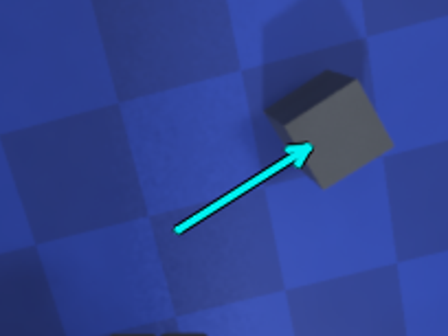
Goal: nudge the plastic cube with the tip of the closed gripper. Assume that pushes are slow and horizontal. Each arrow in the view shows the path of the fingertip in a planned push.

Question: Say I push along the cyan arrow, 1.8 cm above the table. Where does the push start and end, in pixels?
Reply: From [177, 230] to [307, 147]

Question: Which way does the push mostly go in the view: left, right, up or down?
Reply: right

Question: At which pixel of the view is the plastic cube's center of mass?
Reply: [325, 127]

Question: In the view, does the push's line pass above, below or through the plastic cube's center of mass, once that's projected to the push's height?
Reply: Through it

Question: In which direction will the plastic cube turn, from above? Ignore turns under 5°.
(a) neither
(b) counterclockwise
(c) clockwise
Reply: a
